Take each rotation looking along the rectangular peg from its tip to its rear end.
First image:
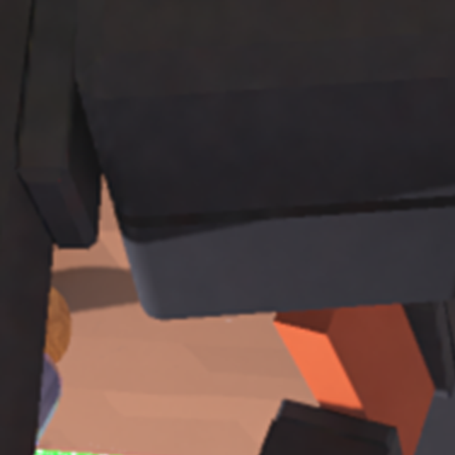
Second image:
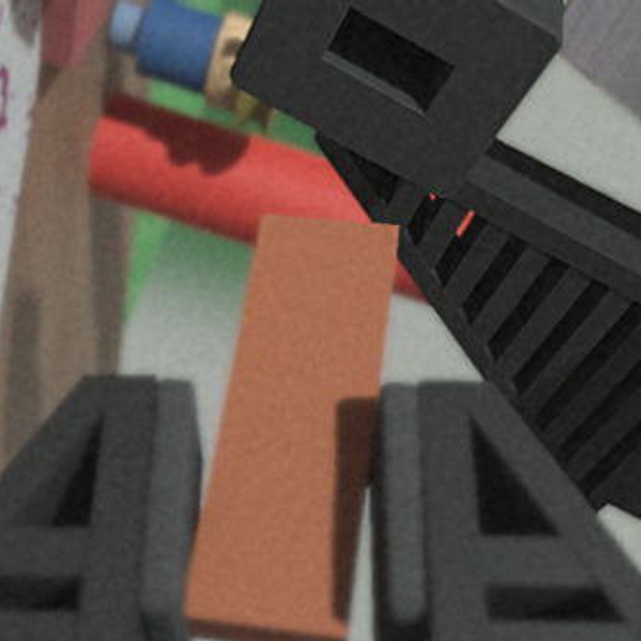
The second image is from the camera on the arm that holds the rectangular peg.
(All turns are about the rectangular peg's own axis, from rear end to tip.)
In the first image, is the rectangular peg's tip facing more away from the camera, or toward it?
Toward

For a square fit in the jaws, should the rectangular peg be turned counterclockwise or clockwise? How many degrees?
3 degrees counterclockwise
